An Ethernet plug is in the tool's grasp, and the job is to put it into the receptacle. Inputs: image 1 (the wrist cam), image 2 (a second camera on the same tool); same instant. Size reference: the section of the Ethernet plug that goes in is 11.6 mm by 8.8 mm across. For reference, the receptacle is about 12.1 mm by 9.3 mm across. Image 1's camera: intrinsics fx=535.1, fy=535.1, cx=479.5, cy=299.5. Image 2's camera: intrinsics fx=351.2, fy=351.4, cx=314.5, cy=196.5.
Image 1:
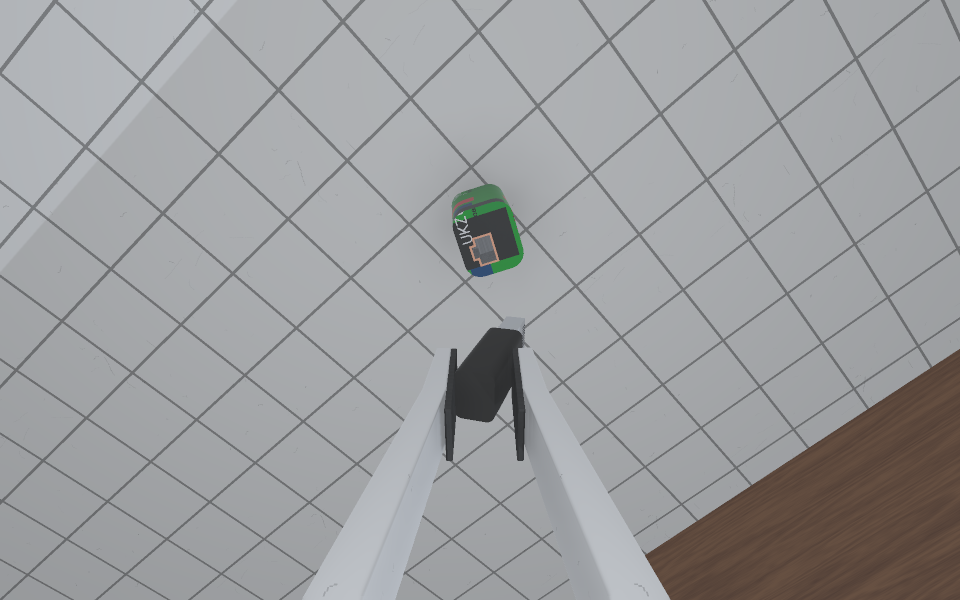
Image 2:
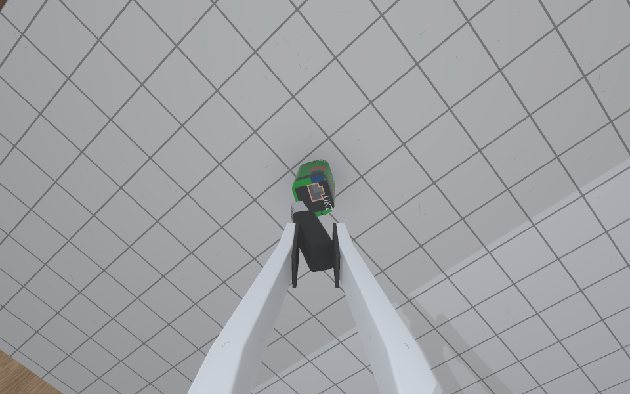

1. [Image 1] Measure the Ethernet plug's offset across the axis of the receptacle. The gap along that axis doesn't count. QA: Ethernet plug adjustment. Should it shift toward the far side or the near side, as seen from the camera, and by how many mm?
Near side, 13.3 mm

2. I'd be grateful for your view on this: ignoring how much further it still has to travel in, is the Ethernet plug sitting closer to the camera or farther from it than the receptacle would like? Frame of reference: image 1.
farther

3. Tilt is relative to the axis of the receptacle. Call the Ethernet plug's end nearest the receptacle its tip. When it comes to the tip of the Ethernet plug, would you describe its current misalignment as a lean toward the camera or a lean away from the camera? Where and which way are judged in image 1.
Away

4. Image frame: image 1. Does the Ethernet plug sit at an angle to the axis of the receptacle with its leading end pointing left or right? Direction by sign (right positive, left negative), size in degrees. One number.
19

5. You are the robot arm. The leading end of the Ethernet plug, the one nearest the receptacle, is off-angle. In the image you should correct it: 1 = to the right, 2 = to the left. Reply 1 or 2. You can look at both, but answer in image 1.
2

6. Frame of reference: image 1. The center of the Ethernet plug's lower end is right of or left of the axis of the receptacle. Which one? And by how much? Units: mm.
Right, 3.3 mm

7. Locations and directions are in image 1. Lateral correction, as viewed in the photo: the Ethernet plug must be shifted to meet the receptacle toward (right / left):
Left

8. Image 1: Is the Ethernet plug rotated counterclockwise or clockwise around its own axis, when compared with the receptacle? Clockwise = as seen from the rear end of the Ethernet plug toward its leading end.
Clockwise
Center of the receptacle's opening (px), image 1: (485, 249)
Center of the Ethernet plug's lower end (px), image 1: (515, 332)
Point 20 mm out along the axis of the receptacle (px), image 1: (488, 263)
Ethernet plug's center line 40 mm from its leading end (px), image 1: (482, 383)
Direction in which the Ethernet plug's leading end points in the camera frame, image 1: [0.30, -0.31, 0.90]
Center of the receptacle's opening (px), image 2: (315, 192)
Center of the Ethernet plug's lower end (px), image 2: (296, 210)
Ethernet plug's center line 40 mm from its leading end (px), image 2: (317, 248)
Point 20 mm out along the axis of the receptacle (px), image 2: (313, 202)
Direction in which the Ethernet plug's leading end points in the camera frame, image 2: [-0.29, -0.41, 0.87]
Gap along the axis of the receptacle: 61.0 mm
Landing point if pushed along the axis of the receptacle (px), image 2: (306, 176)
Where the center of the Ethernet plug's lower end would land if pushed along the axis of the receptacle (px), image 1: (499, 274)

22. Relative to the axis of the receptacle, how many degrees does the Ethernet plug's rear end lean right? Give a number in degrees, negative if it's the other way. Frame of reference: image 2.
21

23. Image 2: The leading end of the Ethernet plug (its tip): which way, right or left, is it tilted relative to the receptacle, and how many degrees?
Left, 21°

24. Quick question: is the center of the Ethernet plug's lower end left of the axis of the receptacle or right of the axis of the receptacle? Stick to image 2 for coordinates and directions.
Left

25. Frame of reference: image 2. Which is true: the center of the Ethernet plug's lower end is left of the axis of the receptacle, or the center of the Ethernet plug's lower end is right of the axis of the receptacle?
Left
